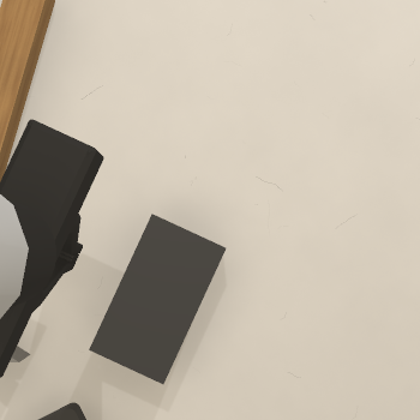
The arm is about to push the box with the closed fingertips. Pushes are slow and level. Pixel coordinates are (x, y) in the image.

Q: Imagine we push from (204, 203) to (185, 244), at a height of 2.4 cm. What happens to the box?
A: It slides along with almost no turn.
